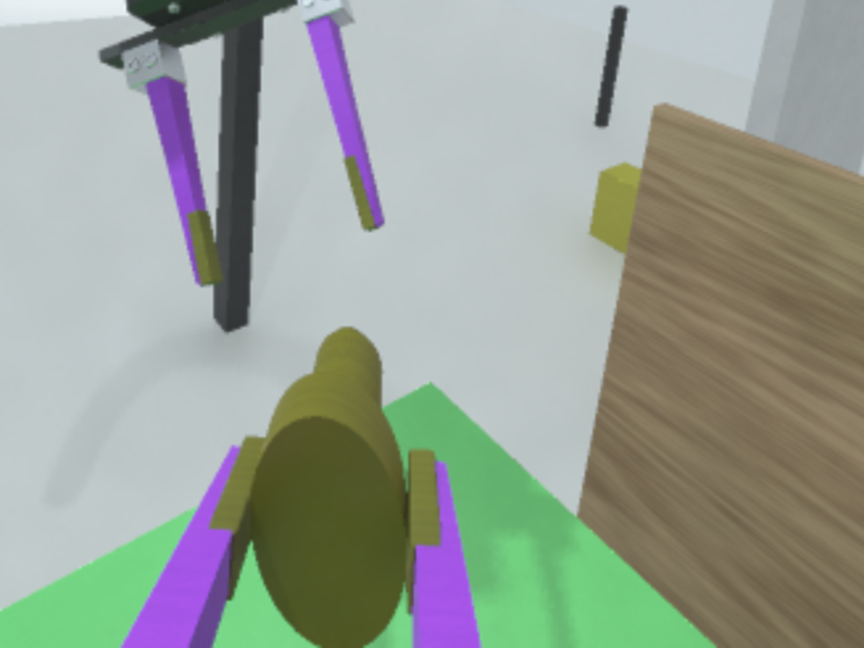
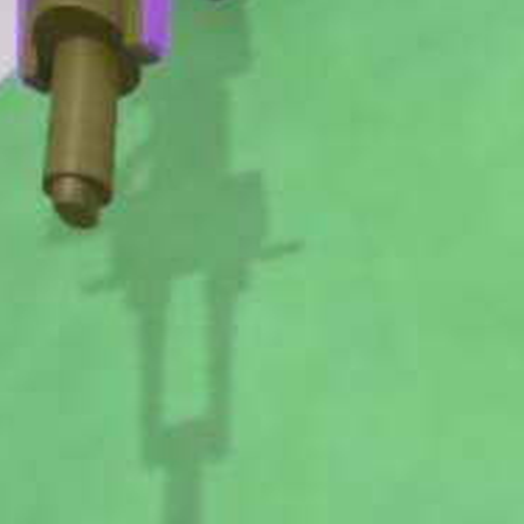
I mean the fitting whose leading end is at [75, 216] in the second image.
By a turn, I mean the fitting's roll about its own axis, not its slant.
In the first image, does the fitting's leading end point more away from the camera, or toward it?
away

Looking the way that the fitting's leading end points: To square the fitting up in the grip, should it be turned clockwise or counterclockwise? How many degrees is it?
clockwise, 14°

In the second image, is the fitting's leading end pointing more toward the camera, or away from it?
toward

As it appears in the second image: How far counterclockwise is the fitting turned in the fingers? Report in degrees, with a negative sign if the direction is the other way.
-14

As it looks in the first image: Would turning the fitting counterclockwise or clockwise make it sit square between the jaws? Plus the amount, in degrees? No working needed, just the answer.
clockwise, 14°
